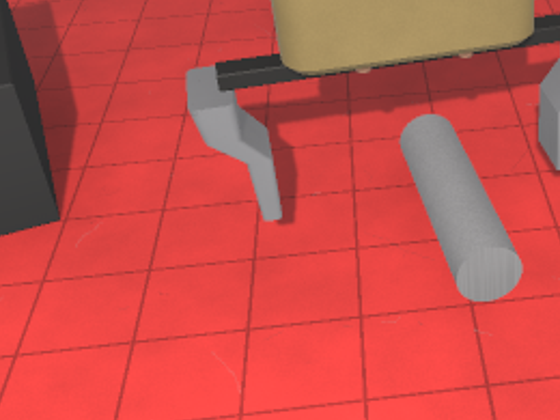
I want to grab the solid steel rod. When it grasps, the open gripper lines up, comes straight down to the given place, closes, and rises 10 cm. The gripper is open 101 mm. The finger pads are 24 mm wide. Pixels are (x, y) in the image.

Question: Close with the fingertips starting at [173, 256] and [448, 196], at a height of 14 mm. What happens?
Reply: A finger hits the solid steel rod on the way in.
